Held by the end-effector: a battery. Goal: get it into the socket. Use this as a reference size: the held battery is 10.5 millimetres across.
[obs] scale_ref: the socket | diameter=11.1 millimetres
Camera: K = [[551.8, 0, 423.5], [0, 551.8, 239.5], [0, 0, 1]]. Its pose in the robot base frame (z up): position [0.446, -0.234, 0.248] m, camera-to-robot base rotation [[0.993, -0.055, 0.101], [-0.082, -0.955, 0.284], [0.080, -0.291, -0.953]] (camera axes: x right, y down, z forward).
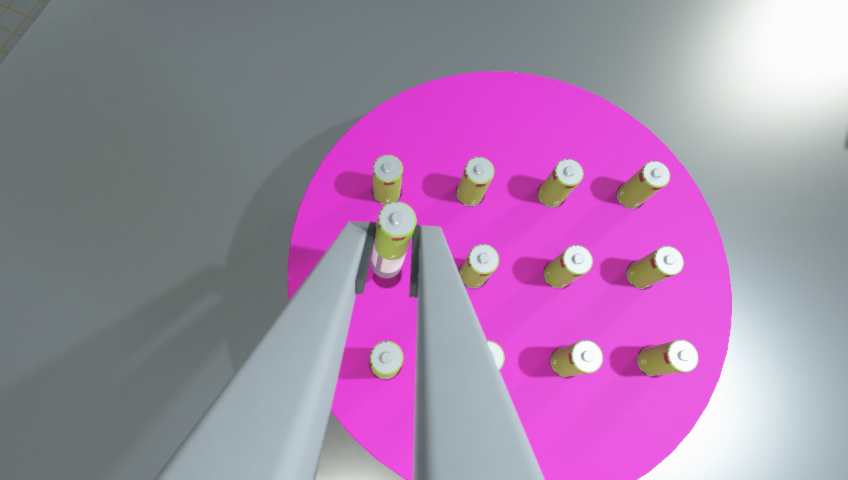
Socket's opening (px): (386, 273)
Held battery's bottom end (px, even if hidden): (386, 263)
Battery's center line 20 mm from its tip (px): (390, 246)
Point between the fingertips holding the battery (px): (394, 228)
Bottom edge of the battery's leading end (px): (386, 278)
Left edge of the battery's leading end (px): (371, 263)
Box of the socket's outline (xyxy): [371, 258, 401, 287]
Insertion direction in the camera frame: [-0.08, 0.29, 0.95]
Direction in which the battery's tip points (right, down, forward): [-0.13, 0.32, 0.94]

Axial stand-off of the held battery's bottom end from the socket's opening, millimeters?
Unclear when looking along the axis: probably 0 to 16 mm. A side view would settle it.
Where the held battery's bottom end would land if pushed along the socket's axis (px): (385, 272)
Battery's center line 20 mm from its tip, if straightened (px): (387, 247)

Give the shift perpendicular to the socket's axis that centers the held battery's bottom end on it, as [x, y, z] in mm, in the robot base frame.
[0.2, 0.0, 0.0]

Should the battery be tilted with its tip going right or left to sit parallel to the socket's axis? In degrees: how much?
3 degrees right

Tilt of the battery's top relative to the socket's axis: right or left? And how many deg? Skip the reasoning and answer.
3 degrees right

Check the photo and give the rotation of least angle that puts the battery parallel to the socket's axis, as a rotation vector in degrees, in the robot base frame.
[1, -3, 0]

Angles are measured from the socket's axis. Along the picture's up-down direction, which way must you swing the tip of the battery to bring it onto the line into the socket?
Upward

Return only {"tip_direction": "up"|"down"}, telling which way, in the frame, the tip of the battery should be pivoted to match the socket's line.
{"tip_direction": "up"}
